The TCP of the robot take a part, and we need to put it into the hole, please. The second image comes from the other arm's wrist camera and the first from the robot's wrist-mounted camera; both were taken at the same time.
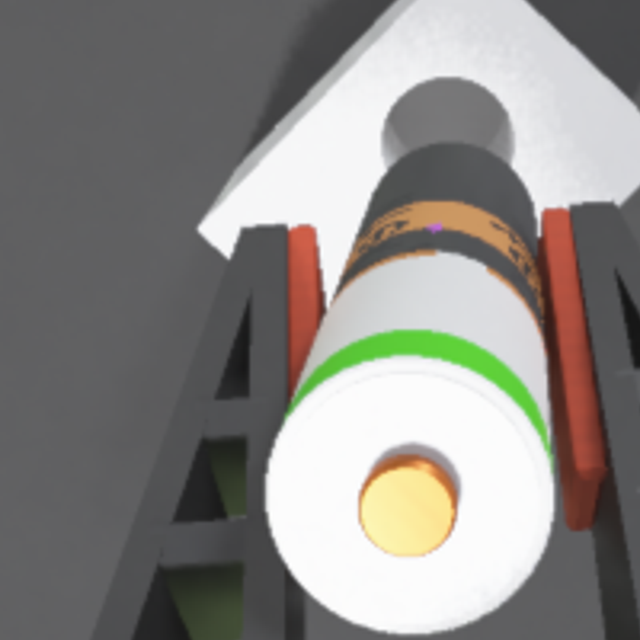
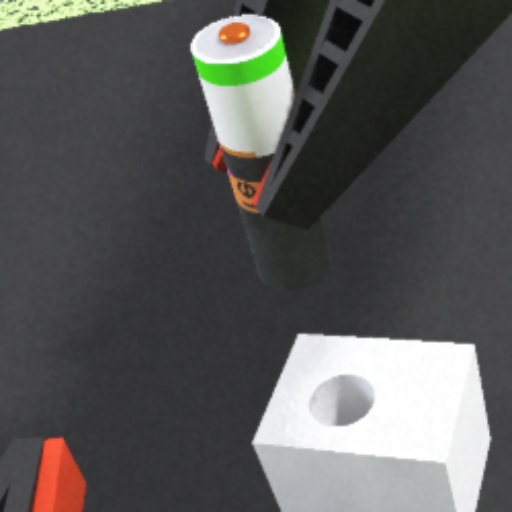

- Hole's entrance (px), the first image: (447, 143)
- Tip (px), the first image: (451, 225)
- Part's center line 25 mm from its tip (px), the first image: (435, 327)
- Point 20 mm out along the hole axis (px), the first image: (449, 182)
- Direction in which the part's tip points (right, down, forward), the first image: [0.04, -0.09, 0.99]
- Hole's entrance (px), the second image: (341, 400)
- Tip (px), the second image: (295, 265)
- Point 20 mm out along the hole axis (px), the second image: (322, 336)
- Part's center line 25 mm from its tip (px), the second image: (268, 162)
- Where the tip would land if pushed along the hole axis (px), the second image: (338, 402)
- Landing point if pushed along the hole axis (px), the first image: (447, 135)
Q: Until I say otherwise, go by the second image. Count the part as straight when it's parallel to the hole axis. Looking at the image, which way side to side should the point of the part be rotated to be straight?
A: Right
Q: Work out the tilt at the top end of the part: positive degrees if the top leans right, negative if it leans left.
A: +2°
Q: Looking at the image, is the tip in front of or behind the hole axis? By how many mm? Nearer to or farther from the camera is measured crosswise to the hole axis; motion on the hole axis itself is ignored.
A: 0.3 mm in front
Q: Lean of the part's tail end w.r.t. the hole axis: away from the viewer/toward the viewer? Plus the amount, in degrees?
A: 3° toward
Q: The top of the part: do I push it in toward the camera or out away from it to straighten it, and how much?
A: Out away from the camera, 3 degrees
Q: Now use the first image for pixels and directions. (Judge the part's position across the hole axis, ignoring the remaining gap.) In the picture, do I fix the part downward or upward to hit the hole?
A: Fix it downward in the picture.
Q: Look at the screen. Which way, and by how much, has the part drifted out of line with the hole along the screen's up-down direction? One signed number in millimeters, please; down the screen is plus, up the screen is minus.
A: -0.8 mm
